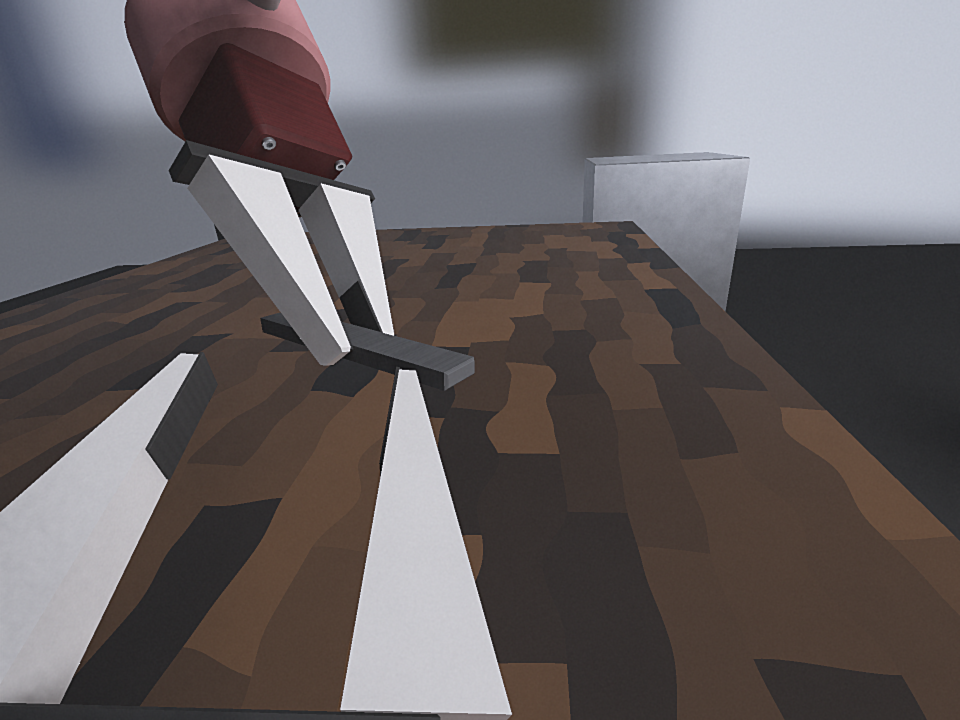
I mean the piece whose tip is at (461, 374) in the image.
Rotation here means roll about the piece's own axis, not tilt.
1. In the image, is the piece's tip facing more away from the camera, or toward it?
Toward
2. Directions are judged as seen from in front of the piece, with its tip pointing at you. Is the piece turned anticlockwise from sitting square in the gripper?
Yes
